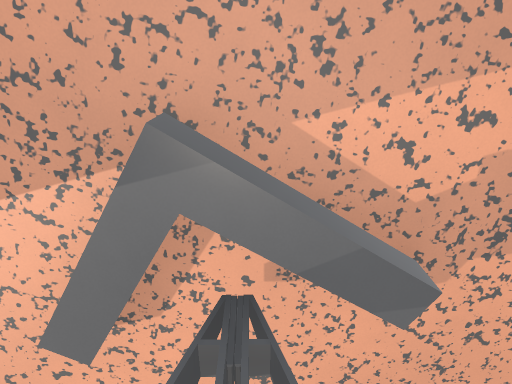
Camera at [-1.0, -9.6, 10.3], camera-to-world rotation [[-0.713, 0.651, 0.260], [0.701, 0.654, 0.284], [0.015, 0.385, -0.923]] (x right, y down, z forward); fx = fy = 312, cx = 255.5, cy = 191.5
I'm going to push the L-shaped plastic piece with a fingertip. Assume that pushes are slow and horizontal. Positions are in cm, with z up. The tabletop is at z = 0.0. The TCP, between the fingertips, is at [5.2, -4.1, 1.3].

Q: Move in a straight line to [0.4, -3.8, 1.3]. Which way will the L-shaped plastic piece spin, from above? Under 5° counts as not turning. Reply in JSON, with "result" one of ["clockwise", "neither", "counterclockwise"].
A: {"result": "counterclockwise"}

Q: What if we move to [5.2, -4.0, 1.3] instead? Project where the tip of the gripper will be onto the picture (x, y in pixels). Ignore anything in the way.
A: [241, 306]

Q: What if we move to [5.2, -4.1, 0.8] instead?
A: [238, 295]
